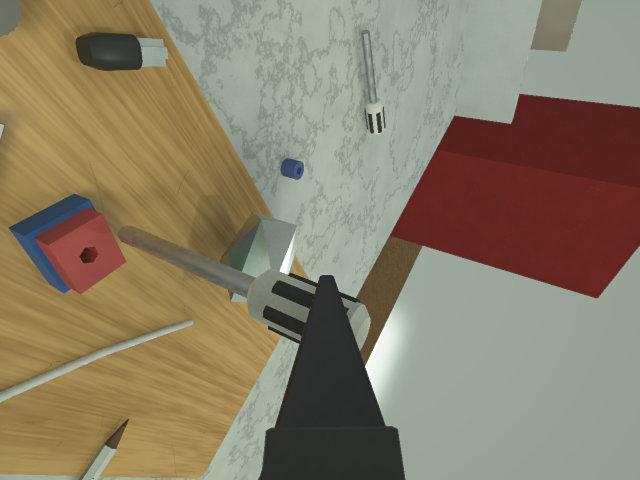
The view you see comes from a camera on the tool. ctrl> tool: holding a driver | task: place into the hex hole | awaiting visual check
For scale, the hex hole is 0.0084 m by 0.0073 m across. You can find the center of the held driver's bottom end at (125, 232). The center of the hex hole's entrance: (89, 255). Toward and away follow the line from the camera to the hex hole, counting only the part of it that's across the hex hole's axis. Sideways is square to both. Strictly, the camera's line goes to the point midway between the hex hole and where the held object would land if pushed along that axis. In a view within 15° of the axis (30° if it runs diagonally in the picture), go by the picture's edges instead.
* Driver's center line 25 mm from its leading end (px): (164, 250)
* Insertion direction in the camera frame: [-0.86, -0.29, 0.43]
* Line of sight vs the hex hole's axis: 37°
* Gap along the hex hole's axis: 9 mm
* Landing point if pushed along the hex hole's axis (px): (112, 227)

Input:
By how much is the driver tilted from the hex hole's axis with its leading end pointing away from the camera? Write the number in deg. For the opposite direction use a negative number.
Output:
-1

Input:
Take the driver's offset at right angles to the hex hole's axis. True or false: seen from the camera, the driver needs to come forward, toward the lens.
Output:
True

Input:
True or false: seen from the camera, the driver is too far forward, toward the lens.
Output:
False
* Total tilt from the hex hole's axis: 1°
